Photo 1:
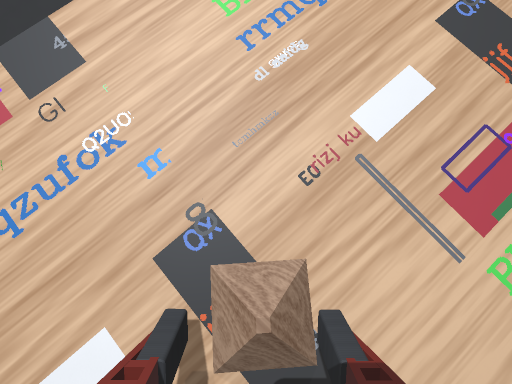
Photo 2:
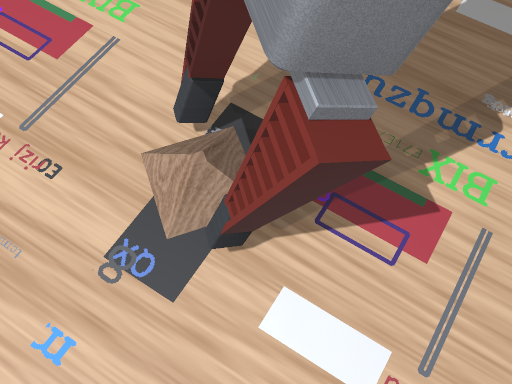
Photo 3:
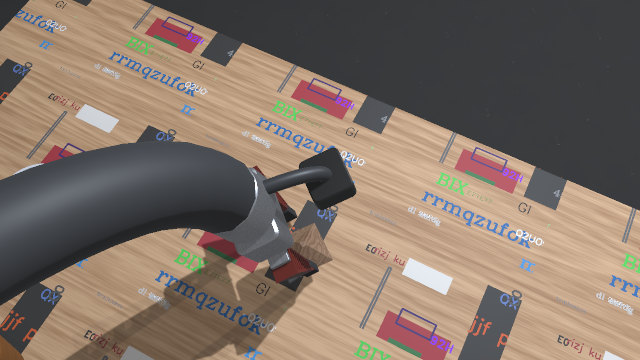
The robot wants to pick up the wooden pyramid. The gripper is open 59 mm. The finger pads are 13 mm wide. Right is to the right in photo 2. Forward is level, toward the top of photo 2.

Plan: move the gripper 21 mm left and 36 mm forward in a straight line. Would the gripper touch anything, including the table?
Yes
